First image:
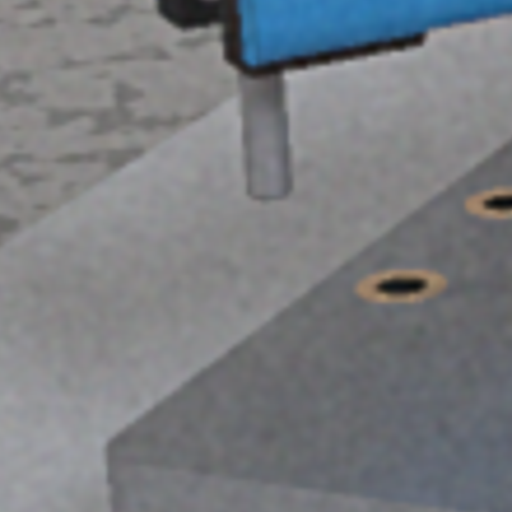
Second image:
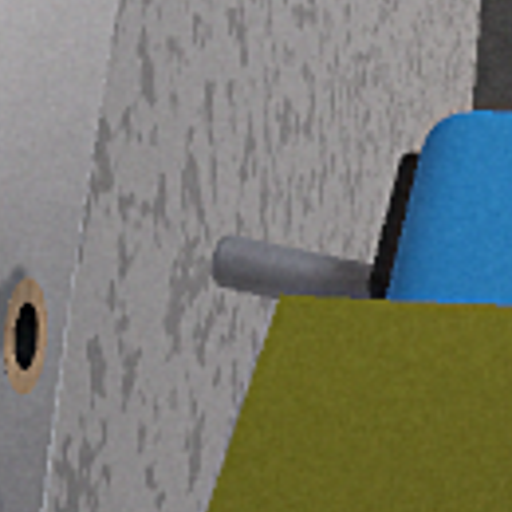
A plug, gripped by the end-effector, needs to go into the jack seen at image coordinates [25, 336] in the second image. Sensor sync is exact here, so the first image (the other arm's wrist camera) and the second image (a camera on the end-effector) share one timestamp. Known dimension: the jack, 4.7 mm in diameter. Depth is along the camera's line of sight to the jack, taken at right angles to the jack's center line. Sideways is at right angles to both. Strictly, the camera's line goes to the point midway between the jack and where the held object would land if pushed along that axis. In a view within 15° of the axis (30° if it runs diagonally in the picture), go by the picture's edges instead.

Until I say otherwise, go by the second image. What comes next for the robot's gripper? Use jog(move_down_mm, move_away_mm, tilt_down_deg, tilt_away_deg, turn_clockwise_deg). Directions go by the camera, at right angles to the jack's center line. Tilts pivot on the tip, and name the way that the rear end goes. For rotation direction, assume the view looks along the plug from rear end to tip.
jog(6.8, -9.4, -9, -2, 0)
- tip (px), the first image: (270, 198)
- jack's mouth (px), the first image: (401, 286)
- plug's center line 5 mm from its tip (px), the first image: (266, 141)
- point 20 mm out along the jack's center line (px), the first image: (385, 71)
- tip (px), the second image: (216, 258)
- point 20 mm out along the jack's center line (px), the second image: (316, 362)
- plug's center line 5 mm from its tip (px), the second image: (283, 273)
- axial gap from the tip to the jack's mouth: 11 mm
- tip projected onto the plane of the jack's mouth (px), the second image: (76, 246)
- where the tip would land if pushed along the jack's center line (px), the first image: (281, 313)
